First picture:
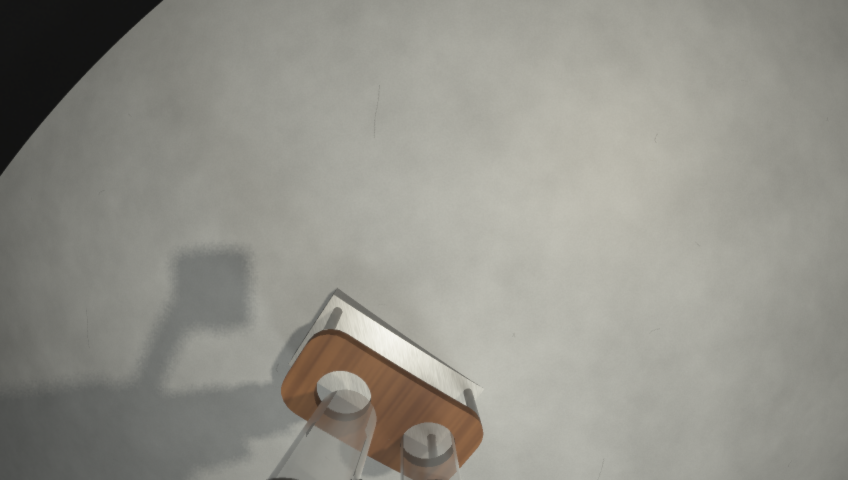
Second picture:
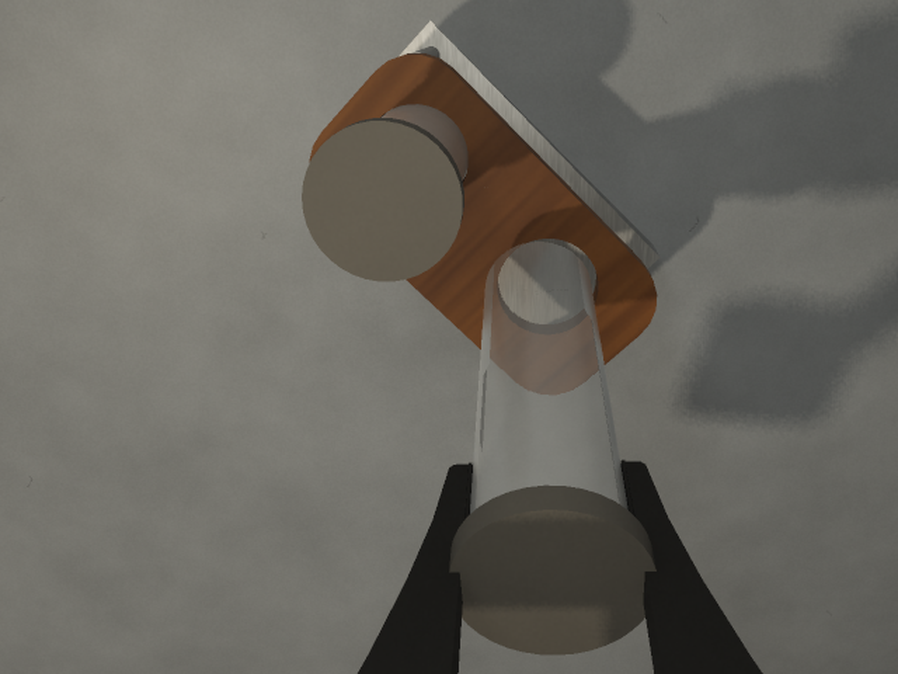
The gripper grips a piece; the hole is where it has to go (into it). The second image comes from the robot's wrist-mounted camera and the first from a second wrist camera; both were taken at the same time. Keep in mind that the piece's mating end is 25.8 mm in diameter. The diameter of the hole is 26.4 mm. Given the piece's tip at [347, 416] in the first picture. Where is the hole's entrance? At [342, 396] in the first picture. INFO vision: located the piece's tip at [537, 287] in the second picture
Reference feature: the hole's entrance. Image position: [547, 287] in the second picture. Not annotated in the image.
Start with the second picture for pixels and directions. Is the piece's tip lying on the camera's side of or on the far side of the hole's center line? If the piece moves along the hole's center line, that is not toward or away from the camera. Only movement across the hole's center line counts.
camera's side
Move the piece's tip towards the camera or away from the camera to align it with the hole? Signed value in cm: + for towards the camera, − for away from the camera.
-0.42
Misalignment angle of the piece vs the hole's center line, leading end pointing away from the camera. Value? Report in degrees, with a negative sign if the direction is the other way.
-10
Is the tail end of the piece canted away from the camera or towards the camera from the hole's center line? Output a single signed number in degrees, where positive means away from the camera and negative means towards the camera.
10
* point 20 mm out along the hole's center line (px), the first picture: [336, 418]
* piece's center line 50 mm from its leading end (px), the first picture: [323, 466]
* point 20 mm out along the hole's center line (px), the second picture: [549, 313]
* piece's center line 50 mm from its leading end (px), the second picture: [543, 409]
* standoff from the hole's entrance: 1.25 cm
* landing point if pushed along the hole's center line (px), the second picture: [537, 272]
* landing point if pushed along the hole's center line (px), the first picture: [350, 403]
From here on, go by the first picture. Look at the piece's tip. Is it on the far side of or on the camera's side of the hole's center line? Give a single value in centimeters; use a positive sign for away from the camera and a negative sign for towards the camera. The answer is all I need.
0.24
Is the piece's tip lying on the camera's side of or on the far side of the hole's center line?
far side
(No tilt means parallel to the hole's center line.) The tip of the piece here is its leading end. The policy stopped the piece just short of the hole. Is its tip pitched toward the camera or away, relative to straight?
Its tip is pitched away from the camera.
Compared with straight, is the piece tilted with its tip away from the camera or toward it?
It's tilted with its tip away from the camera.
